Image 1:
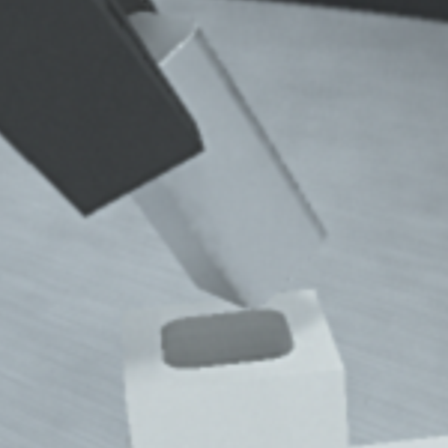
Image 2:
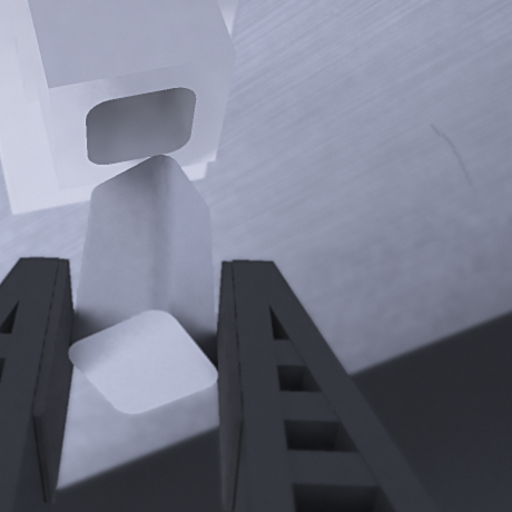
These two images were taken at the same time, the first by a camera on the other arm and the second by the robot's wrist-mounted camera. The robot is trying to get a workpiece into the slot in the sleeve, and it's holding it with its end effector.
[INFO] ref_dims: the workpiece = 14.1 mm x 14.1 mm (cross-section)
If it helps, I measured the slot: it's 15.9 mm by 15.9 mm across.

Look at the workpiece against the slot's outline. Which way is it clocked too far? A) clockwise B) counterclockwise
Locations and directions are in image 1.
B

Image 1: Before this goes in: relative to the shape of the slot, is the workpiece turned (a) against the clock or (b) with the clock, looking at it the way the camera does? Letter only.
a

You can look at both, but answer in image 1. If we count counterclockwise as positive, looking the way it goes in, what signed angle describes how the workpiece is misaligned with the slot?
32°

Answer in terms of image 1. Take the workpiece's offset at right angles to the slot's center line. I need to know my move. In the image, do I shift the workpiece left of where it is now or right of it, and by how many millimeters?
Left of it, 5.0 mm

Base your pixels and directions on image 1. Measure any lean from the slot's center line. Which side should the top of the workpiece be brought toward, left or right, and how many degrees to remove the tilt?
Right, 23°

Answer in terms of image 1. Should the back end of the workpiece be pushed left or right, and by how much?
Right, 23°

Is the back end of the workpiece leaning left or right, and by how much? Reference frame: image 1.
Left, 23°

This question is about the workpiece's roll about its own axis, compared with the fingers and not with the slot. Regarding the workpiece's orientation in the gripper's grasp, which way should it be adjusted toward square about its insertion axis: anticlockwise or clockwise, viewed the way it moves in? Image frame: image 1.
Clockwise

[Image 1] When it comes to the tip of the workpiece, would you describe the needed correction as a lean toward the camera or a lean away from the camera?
Toward

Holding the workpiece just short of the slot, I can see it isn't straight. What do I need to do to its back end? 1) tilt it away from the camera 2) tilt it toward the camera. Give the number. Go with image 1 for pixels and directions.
1
